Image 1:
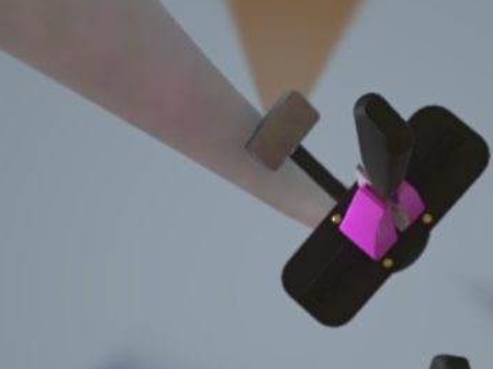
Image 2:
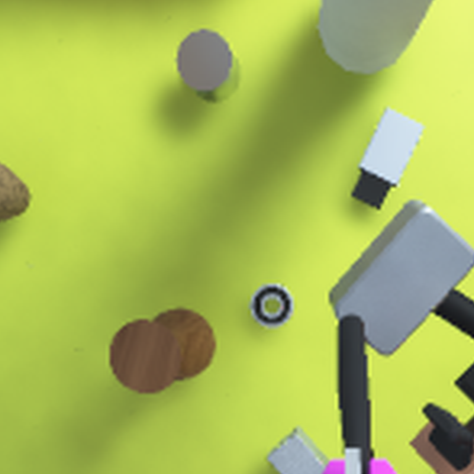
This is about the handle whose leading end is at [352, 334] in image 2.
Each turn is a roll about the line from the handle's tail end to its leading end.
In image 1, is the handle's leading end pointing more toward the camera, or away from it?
toward
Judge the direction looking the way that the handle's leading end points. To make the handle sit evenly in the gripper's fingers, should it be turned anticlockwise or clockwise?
clockwise
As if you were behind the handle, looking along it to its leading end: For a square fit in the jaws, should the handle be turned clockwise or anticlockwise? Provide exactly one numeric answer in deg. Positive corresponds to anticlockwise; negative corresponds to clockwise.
-7
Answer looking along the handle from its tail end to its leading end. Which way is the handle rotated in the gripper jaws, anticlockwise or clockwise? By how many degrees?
anticlockwise, 7°
